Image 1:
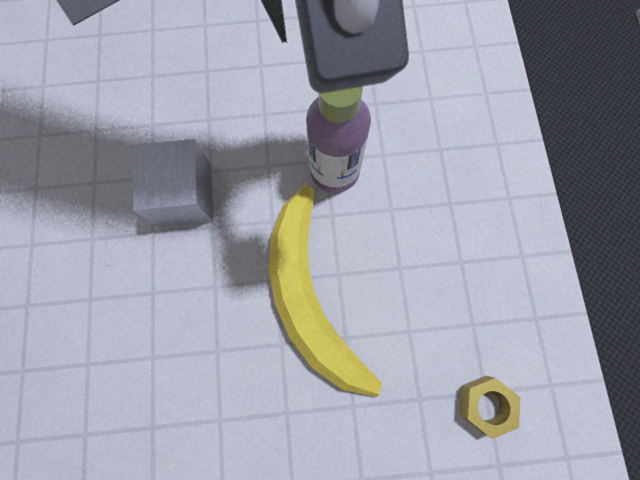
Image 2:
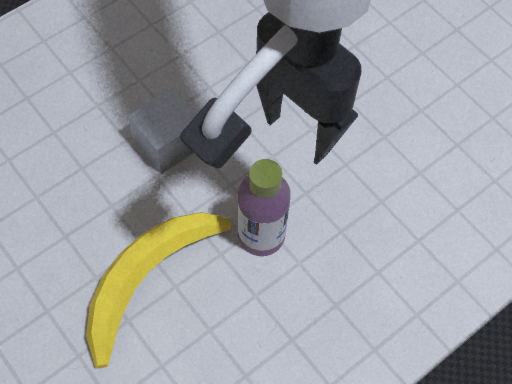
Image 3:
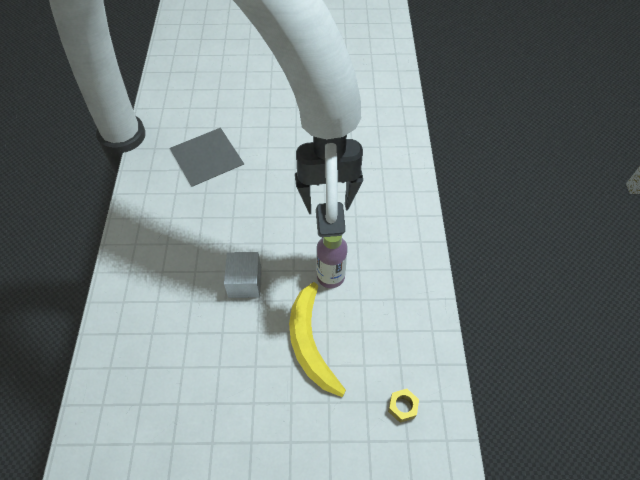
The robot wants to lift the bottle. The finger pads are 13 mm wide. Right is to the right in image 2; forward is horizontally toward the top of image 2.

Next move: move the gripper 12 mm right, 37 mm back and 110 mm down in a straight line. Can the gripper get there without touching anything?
No
